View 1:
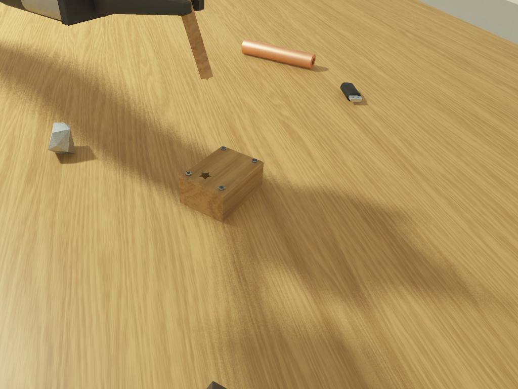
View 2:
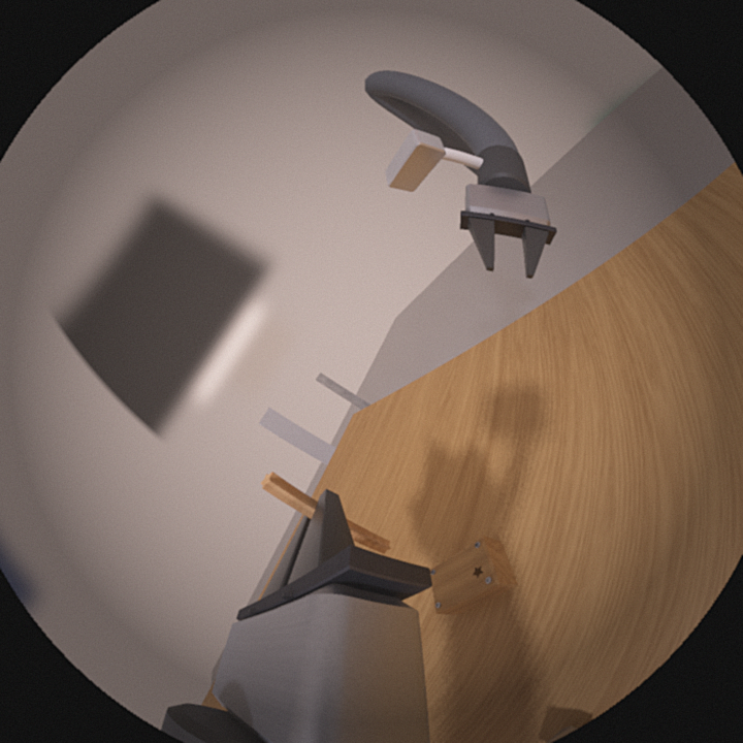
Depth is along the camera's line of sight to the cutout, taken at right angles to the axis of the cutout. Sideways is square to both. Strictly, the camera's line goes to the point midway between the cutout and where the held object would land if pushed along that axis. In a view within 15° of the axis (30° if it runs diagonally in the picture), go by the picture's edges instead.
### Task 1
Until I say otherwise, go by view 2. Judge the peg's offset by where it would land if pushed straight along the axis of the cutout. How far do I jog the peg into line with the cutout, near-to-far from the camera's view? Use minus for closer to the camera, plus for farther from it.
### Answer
-2 mm

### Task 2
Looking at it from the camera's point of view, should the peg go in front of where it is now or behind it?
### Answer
front

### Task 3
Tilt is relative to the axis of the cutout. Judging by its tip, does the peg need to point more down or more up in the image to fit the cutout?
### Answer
up

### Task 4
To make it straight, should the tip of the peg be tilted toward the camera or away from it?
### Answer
The tip should be tilted 16° toward the camera.

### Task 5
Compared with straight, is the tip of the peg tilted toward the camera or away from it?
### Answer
The tip is tilted 16° away from the camera.
